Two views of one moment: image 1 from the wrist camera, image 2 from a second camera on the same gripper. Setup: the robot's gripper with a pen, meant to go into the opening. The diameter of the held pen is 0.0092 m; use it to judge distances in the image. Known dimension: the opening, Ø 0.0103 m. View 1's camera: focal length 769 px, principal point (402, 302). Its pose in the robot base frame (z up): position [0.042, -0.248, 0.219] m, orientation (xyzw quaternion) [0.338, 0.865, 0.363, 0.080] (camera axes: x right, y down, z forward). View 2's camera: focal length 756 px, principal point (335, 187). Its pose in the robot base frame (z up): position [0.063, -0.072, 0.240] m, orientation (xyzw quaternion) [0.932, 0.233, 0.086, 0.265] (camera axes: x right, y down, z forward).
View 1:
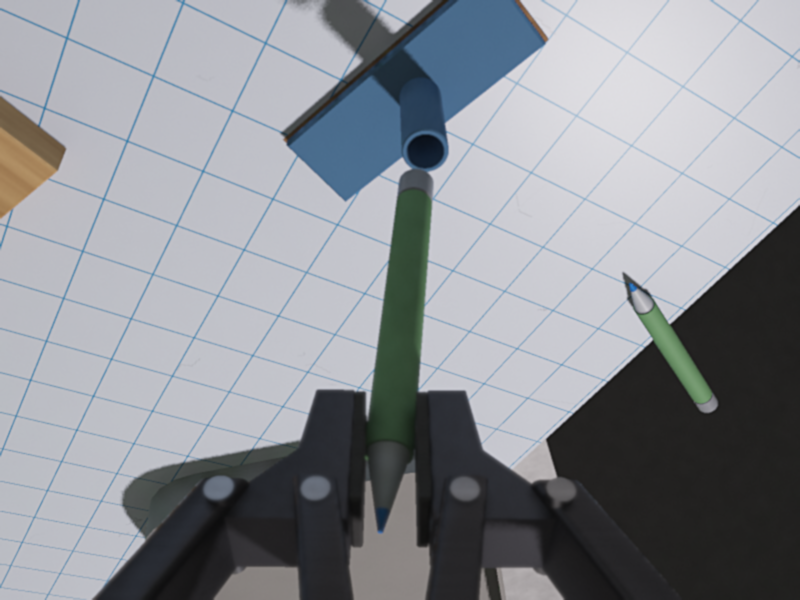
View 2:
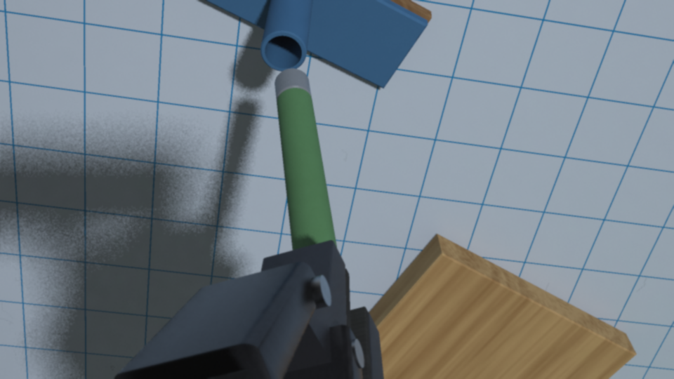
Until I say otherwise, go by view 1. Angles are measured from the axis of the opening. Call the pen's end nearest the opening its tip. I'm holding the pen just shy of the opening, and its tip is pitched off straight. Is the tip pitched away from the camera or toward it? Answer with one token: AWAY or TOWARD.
TOWARD
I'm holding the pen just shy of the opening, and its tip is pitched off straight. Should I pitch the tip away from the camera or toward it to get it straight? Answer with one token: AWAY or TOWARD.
AWAY
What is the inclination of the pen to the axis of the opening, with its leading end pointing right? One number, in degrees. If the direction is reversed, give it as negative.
5.8
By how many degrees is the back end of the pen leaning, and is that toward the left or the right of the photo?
5.8°, toward the left.
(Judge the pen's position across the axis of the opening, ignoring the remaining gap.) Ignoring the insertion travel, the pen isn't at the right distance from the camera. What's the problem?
It's too far from the camera.
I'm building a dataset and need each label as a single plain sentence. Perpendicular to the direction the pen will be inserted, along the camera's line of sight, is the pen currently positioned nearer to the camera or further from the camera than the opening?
It is positioned further from the camera.
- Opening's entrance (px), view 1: (425, 151)
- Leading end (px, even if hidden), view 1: (416, 181)
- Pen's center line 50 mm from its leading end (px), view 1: (402, 319)
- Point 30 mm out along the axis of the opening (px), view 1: (430, 208)
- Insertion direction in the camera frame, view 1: [-0.02, -0.61, 0.79]
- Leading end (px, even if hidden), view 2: (291, 81)
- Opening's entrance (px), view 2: (283, 52)
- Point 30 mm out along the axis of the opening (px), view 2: (273, 112)
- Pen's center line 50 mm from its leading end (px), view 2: (309, 209)
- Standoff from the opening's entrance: 12 mm
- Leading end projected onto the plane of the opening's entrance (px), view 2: (294, 58)
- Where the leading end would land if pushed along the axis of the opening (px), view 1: (415, 159)
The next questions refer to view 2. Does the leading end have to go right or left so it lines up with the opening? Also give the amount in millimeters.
Left, 3 mm
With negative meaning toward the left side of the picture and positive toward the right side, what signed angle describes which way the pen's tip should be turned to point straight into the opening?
+8.8°
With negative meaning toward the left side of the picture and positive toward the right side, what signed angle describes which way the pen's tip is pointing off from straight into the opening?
-8.8°
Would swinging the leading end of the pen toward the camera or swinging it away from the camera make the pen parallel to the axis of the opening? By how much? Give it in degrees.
Away, 0.9 degrees
